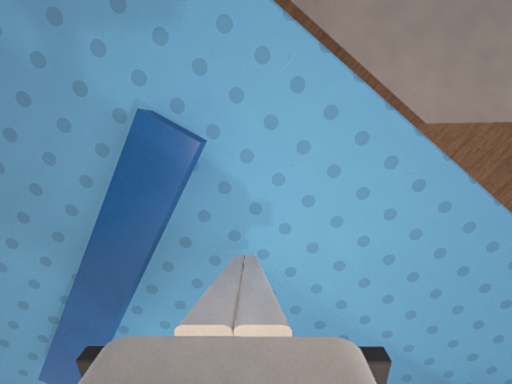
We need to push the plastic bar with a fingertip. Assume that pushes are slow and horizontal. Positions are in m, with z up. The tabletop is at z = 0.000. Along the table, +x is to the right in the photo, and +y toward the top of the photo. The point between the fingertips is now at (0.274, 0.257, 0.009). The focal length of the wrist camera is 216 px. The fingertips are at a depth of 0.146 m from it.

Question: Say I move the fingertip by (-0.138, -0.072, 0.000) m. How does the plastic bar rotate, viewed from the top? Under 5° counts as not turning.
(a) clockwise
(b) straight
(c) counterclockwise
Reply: a
